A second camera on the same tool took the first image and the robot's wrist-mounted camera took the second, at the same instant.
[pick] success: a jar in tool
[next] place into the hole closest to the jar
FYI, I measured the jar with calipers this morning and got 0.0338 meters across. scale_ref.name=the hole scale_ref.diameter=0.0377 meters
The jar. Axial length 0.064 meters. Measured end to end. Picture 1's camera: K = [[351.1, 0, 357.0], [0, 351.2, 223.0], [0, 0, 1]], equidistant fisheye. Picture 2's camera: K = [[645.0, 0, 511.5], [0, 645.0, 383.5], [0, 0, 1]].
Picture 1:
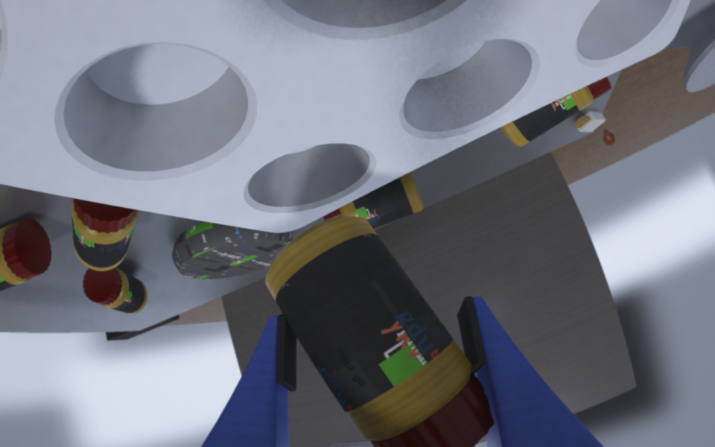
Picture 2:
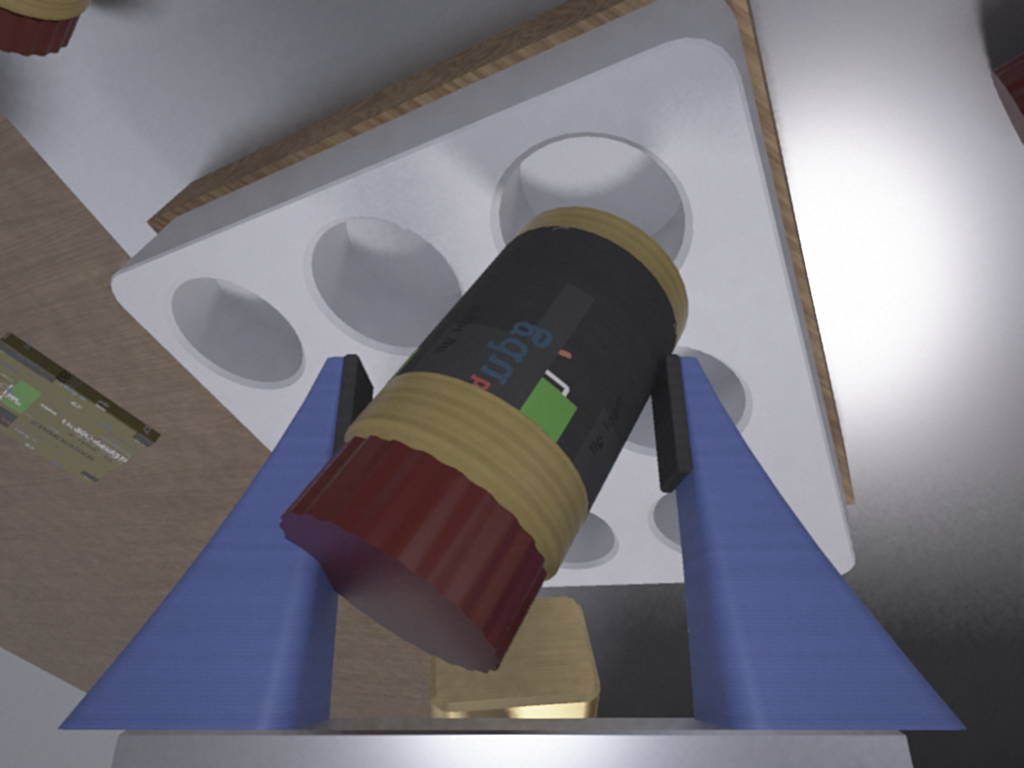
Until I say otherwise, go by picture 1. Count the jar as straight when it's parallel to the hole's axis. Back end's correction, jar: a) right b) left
b
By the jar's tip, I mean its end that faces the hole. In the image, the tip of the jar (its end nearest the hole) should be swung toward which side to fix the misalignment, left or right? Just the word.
right
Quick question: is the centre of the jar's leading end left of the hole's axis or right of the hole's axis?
Left
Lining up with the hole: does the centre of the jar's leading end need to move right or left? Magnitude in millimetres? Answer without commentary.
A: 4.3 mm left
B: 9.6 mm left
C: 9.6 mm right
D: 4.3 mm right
D
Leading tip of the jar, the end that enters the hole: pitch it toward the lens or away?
Toward the lens
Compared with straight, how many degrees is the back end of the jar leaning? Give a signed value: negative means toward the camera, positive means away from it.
-6°
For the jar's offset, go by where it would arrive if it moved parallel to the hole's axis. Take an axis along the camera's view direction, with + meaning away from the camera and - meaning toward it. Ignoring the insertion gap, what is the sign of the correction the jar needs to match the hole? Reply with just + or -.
-
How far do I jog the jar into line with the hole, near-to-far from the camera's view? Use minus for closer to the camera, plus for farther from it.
-2.0 mm
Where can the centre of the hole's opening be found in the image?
[311, 183]
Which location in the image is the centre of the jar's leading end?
[314, 249]
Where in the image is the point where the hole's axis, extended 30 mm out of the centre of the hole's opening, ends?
[339, 279]
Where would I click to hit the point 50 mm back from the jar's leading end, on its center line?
[416, 400]
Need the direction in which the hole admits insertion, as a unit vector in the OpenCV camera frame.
[-0.30, -0.91, 0.29]
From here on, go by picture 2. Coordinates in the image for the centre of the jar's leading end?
[599, 285]
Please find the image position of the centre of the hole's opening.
[588, 231]
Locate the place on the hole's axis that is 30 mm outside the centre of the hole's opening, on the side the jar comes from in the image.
[564, 326]
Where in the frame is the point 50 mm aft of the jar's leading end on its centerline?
[449, 504]
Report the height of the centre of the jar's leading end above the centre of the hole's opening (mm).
19.4 mm
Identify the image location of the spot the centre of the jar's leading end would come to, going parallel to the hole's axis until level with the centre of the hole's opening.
[611, 226]
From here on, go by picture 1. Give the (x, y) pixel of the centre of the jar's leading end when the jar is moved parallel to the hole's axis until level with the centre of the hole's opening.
[298, 189]
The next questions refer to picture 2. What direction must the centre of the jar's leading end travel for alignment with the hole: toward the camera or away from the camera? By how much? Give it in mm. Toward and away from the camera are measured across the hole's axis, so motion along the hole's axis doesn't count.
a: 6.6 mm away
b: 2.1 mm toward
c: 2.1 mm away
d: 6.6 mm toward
c
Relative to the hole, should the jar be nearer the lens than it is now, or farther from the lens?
Farther
